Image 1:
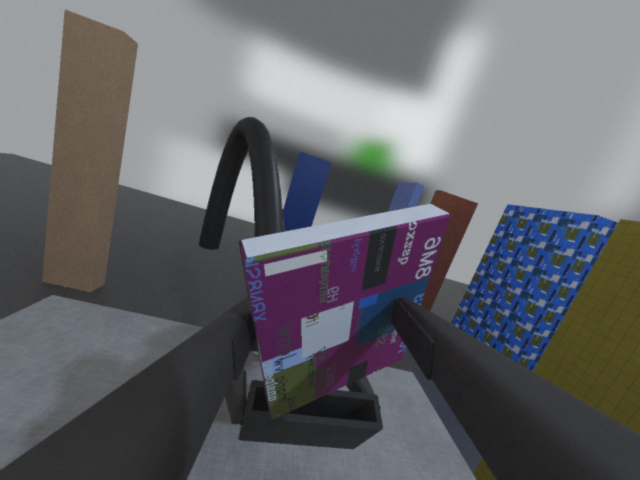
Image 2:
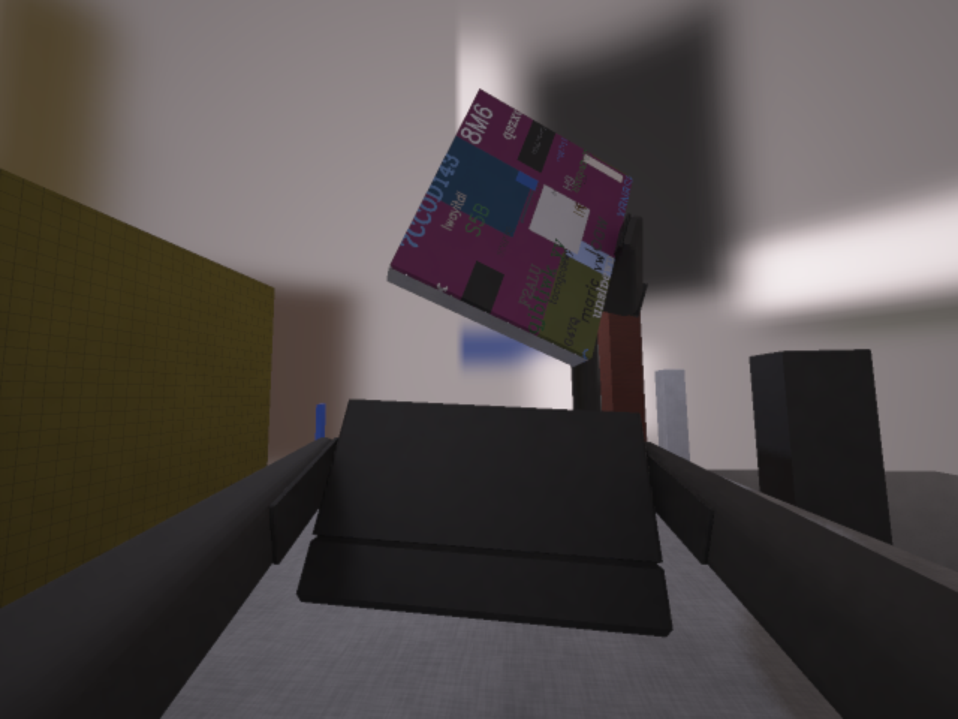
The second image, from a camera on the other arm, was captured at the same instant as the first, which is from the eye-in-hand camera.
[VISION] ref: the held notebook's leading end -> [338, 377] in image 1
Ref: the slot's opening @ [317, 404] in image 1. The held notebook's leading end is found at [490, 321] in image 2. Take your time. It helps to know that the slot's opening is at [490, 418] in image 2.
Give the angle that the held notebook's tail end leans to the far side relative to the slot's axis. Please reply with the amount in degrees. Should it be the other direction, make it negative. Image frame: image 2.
-7
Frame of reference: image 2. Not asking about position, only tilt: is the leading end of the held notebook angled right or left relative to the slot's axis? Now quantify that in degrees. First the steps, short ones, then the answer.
Leading end at [490, 321]
50 mm back along its center line: [525, 224]
If it were straight, that would be at [496, 231]
The difference has a component of 27.4 px right
At about 2.28 px/mm, that's 27.4 / 2.28 = 12.0 mm
Its tail end leans asin(12.0 / 50) = 14° that way, so its leading end points left
Final answer: 14° left
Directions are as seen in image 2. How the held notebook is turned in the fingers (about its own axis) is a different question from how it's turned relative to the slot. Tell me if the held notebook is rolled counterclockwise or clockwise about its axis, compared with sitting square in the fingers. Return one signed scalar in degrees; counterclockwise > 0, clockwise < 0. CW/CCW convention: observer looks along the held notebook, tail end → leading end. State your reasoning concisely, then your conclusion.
Across its leading end, its midline runs from [388, 274] to [581, 364]
Square in the fingers, that would run from [393, 297] to [598, 348]
So it's rolled about 23° counterclockwise
Final answer: 23
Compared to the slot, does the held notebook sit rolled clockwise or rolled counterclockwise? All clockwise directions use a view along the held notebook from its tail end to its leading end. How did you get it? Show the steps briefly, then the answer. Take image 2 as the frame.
Across its leading end, its midline runs from [388, 274] to [581, 364]
Matched to the slot, that would run from [393, 297] to [598, 348]
So it's rolled about 23° counterclockwise
Final answer: Counterclockwise
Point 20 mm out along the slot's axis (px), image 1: [325, 393]
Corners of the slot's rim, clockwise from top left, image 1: [256, 386], [373, 400], [377, 422], [252, 409]
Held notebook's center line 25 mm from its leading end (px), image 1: [341, 351]
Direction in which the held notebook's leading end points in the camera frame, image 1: [-0.02, 0.85, 0.53]
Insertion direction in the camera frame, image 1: [-0.27, 0.75, 0.60]
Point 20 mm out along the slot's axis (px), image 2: [493, 366]
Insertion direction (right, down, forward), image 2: [-0.07, 0.86, -0.50]
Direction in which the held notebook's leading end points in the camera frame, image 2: [-0.31, 0.88, -0.37]
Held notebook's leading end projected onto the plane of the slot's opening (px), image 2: [483, 415]
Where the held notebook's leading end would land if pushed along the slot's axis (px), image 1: [320, 401]
